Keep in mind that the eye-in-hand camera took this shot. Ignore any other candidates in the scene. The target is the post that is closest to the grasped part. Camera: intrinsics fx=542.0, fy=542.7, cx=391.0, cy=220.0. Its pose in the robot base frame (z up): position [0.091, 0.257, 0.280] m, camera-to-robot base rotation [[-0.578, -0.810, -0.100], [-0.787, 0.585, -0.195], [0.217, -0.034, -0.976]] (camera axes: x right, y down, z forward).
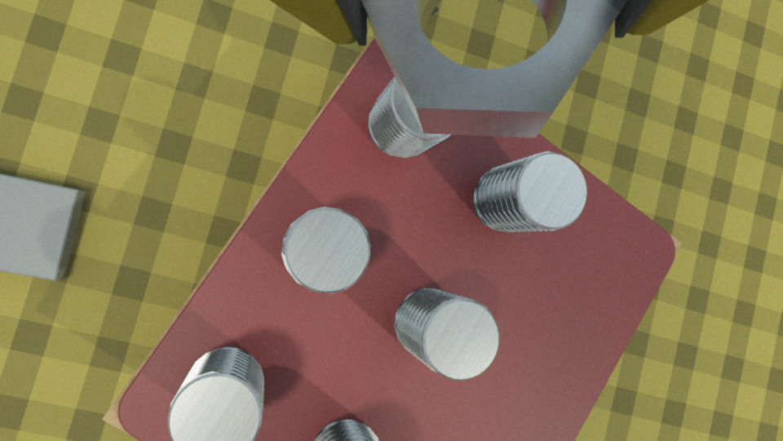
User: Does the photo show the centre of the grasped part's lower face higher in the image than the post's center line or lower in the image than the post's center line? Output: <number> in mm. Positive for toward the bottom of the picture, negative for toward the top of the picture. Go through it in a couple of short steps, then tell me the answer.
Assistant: Leading end at [484, 41], post at [430, 98]
Gap along the axis ≈ 44.6 mm
Pushed straight on, it lands at [423, 97]
Its miss has a component of 0.3 px toward the top of the picture
Scale that way ≈ 3.51 px/mm
Offset = 0.3 / 3.51 = 0.1 mm
Final answer: -0.1

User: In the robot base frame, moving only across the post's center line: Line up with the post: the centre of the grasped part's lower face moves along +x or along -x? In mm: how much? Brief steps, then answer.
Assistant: Move right ≈ 2.0 mm, along [-0.59, -0.81, 0.00]
Move toward the bottom of the picture ≈ 0.1 mm, along [-0.81, 0.59, 0.00]
x: 2.0 × -0.59 + 0.1 × -0.81 = -1.3 mm
Final answer: -x, 1.3 mm

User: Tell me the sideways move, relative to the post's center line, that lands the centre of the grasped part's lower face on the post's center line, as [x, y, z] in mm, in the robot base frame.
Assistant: [-1.3, -1.6, 0.0]

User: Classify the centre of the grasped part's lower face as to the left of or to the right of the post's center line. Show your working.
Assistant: Leading end at [484, 41], post at [430, 98]
Gap along the axis ≈ 44.6 mm
Pushed straight on, it lands at [423, 97]
Its miss has a component of 6.9 px left
Scale that way ≈ 3.41 px/mm
Offset = 6.9 / 3.41 = 2.0 mm
Final answer: left

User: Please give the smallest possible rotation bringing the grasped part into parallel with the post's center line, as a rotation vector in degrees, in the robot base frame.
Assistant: [15, -12, 0]

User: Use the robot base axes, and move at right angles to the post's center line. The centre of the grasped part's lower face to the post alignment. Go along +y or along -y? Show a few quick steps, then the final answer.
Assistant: Move right ≈ 2.0 mm, along [-0.59, -0.81, 0.00]
Move toward the bottom of the picture ≈ 0.1 mm, along [-0.81, 0.59, 0.00]
y: 2.0 × -0.81 + 0.1 × 0.59 = -1.6 mm
Final answer: -y

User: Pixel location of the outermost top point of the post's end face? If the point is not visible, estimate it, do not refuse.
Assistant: [430, 60]

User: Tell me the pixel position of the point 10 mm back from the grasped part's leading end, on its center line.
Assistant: [486, 21]

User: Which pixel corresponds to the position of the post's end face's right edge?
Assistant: [466, 100]

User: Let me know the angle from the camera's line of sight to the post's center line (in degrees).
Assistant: 22°

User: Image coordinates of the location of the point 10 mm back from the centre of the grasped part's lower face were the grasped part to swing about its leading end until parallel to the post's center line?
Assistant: [505, 22]
